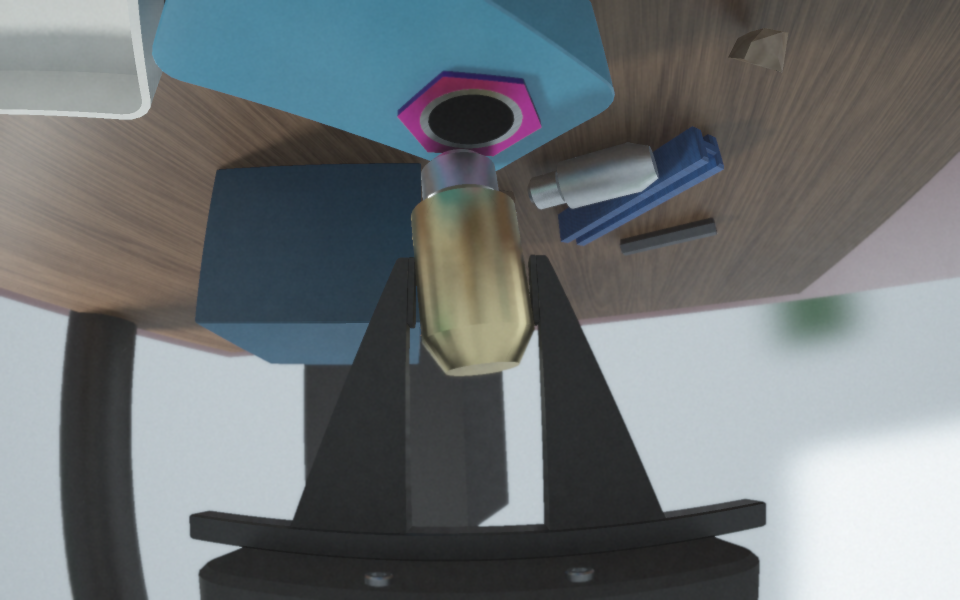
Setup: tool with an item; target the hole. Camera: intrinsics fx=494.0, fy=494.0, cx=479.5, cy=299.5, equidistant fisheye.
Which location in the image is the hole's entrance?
(471, 120)
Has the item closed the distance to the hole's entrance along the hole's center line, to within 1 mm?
Yes
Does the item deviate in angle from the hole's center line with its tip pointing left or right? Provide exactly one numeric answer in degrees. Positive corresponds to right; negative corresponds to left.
-4.5
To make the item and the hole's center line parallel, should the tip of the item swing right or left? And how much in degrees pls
Right, 4.5°
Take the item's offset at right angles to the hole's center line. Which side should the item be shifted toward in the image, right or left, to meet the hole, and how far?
Right, 4 mm
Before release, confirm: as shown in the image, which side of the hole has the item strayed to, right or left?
Left
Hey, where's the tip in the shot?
(456, 163)
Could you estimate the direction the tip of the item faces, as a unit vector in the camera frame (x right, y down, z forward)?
[-0.12, -0.95, 0.28]
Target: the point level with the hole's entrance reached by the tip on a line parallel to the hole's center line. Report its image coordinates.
(456, 161)
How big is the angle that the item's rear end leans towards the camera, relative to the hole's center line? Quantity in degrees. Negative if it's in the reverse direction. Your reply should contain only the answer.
1.0
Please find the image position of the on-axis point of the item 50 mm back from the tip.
(482, 365)
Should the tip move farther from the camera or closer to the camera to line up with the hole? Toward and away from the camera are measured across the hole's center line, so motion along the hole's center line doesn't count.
Closer
